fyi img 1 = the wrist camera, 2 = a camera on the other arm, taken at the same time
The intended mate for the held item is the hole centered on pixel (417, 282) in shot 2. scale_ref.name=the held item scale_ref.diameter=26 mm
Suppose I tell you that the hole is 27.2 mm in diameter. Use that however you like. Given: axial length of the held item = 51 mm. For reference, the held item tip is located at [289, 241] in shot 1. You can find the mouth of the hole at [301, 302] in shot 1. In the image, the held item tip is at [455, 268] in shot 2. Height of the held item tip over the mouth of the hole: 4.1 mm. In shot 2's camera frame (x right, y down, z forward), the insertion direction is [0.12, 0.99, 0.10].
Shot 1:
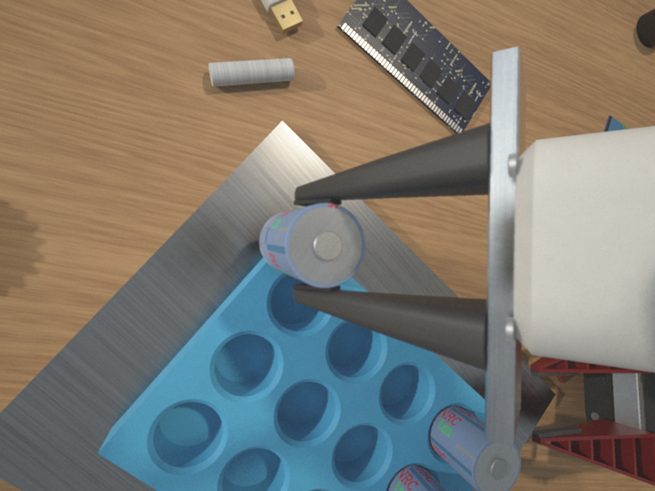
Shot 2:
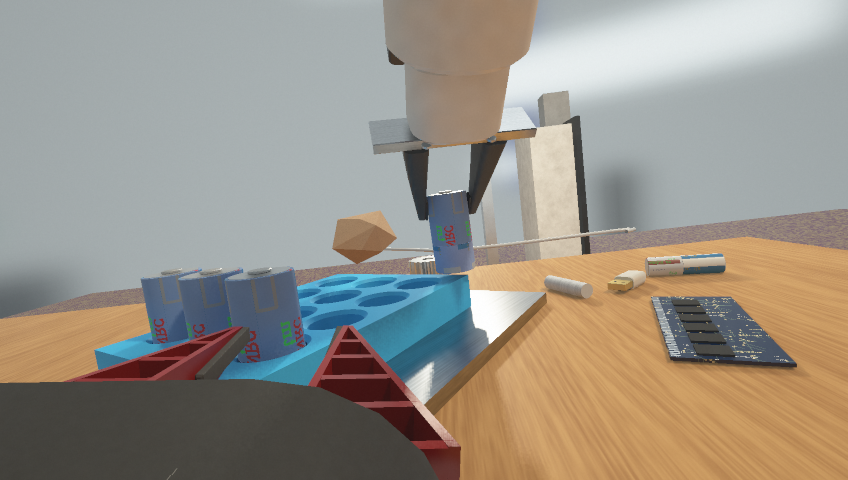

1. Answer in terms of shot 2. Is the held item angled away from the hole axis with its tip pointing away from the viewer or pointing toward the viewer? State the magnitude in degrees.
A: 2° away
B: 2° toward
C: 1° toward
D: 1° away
A
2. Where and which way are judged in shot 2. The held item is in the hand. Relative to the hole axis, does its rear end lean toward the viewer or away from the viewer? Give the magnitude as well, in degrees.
toward, 2°
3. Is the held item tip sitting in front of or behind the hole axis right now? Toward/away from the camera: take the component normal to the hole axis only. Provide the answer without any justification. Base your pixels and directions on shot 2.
behind
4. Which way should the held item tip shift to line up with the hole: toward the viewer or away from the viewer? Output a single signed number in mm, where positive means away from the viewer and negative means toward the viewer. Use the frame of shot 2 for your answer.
-10.6
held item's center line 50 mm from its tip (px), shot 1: [327, 245]
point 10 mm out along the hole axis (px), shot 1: [306, 305]
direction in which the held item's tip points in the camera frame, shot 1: [-0.33, -0.04, 0.94]
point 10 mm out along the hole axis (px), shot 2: [415, 267]
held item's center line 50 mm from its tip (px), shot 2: [445, 193]
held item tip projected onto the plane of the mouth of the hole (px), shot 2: [456, 275]
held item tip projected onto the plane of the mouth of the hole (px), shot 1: [287, 241]
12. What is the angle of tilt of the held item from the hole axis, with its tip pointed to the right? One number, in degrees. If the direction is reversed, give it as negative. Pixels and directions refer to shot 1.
-2
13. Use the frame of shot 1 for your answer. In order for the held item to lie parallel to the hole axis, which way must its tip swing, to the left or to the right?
right
